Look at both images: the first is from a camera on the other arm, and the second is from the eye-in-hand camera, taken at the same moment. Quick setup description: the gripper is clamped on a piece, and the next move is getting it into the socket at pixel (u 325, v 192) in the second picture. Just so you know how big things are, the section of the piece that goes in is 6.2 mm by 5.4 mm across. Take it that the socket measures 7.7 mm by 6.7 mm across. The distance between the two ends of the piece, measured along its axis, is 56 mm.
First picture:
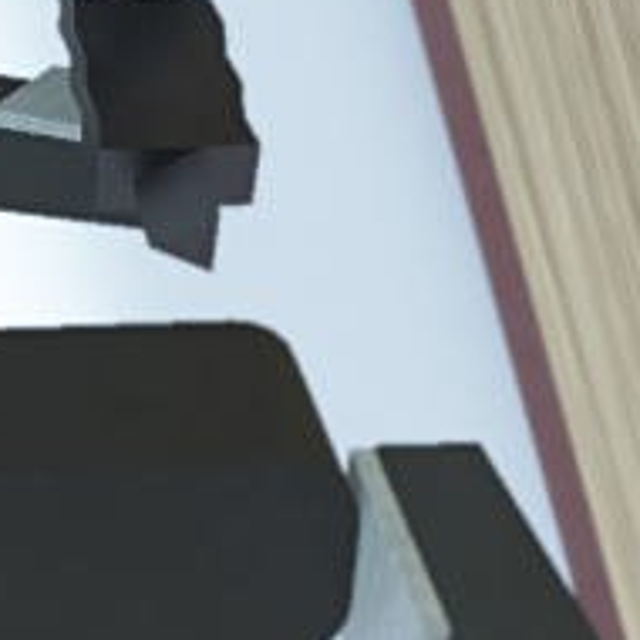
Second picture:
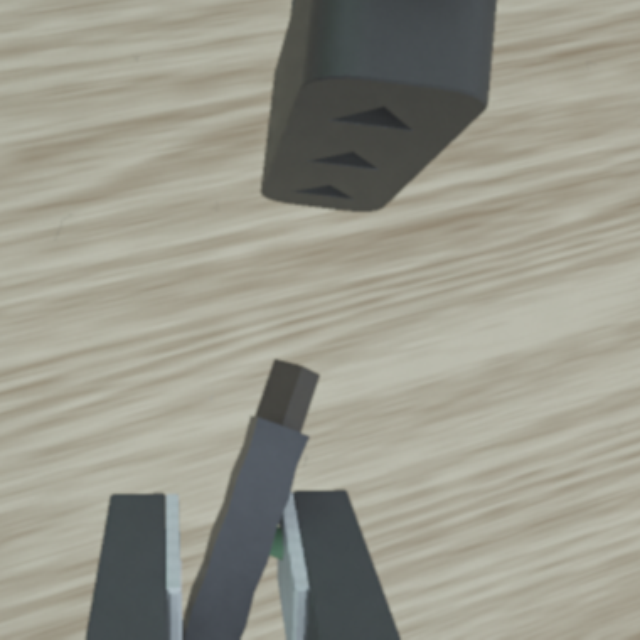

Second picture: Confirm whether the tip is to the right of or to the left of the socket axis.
Left
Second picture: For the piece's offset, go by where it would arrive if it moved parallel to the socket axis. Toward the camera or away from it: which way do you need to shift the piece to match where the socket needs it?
Toward
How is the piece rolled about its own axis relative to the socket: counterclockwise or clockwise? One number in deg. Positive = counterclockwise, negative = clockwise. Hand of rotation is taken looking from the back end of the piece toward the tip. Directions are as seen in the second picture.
-0.7
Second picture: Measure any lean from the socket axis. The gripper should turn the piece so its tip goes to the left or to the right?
So the tip goes to the left.
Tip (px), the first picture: [194, 247]
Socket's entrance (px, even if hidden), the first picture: [136, 413]
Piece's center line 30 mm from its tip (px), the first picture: [134, 6]
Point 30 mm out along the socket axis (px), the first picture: [71, 190]
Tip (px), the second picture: [299, 366]
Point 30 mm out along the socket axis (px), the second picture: [298, 441]
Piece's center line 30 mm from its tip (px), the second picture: [219, 599]
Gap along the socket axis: 21 mm
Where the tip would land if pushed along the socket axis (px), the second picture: [316, 204]
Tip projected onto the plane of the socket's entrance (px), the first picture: [254, 408]
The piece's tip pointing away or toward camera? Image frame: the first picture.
away
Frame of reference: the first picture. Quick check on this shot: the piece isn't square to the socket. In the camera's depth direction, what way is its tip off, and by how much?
Away from the camera, 11.8°
